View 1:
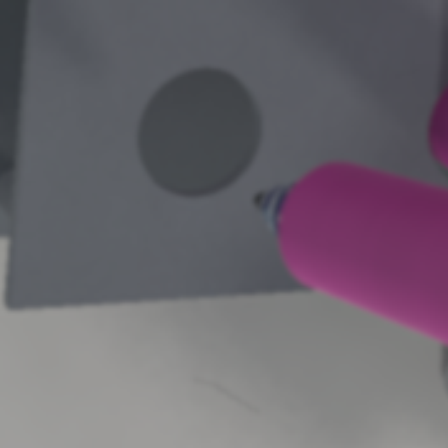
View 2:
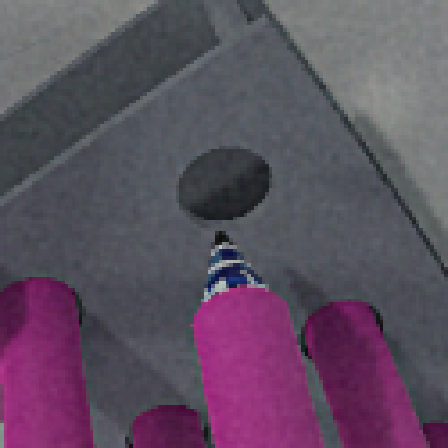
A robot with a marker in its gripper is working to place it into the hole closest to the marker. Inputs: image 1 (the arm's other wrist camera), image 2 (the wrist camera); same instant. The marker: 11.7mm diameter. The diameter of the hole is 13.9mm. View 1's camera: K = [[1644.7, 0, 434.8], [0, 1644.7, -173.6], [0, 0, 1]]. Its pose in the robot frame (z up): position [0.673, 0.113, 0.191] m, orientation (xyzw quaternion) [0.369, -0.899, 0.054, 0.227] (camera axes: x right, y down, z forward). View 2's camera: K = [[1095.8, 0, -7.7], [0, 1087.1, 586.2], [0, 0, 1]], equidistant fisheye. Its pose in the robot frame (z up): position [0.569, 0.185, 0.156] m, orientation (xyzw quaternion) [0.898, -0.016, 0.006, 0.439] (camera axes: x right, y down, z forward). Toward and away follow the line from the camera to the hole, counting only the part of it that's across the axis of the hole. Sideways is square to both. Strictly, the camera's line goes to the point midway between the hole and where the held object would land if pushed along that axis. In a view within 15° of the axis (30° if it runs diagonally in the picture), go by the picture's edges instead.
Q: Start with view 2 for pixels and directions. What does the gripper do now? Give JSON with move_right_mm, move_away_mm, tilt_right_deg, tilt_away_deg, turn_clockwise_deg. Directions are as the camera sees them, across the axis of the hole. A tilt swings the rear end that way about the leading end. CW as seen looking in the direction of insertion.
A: {"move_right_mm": 2.7, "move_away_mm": 2.8, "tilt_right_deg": 3, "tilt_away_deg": -8, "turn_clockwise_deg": 0}
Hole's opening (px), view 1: [201, 132]
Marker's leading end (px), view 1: [258, 199]
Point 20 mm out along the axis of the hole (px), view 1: [269, 182]
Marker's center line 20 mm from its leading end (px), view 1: [360, 234]
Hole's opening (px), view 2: [226, 189]
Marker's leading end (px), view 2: [220, 233]
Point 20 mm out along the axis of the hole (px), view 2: [256, 272]
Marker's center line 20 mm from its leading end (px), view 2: [247, 349]
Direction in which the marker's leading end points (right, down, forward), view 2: [-0.03, -0.87, 0.49]
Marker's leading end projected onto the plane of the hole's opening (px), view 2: [202, 179]
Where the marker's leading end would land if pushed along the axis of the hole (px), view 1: [213, 164]
